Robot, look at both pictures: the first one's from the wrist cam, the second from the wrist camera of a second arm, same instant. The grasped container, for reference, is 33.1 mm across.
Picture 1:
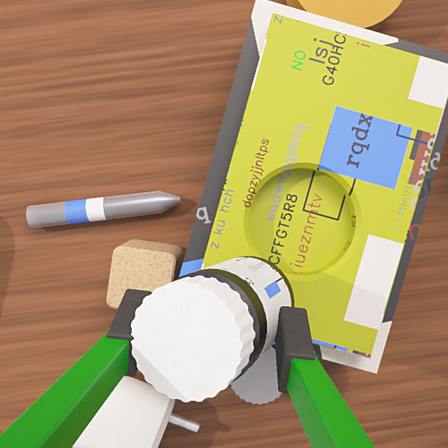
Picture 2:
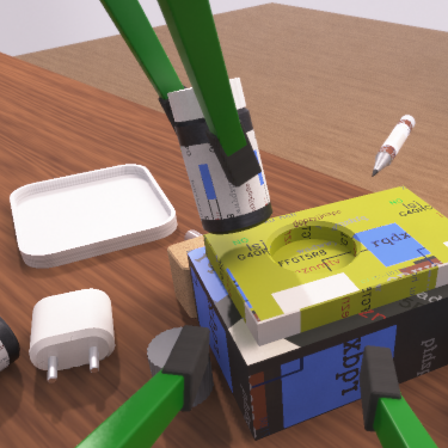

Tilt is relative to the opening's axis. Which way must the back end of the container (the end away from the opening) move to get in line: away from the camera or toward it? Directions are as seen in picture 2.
Toward it
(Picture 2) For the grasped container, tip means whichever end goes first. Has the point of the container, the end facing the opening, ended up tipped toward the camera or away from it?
Toward the camera
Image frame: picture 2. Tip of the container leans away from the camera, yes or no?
No
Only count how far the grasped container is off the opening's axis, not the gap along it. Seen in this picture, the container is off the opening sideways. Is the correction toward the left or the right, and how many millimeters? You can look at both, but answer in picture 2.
Toward the right, 35 mm
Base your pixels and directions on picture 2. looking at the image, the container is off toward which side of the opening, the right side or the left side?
the left side
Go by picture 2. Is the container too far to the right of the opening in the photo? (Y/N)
N
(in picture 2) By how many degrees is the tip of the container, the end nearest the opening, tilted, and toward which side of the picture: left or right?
10.1° to the right
